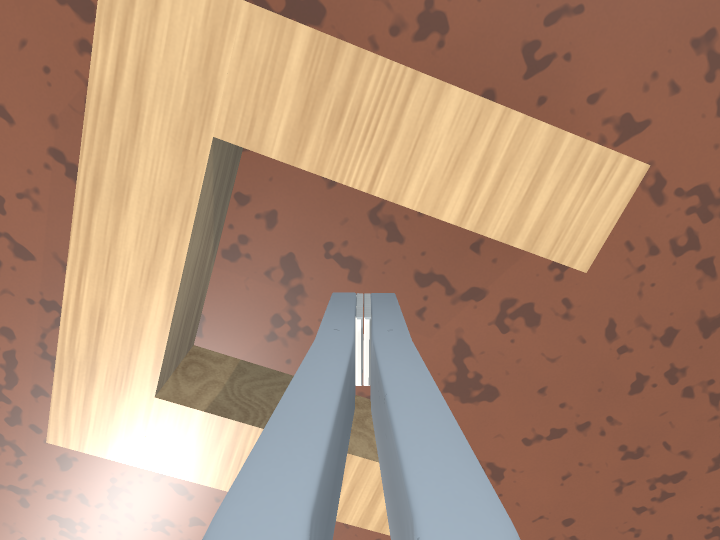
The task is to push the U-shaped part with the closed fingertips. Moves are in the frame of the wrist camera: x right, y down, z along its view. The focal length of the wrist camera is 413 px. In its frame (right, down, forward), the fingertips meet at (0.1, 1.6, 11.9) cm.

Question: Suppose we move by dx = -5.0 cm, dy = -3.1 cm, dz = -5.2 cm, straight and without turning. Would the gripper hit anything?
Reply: No
